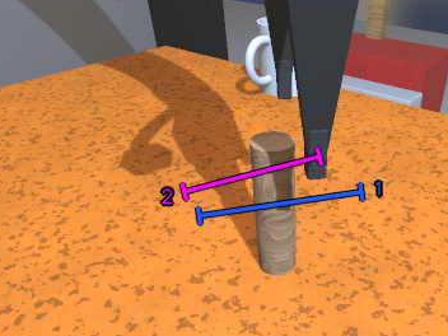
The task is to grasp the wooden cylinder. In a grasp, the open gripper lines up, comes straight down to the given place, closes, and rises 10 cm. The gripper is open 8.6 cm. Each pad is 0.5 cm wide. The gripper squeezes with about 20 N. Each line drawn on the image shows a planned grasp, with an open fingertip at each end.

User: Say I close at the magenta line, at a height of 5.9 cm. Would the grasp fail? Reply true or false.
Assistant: true
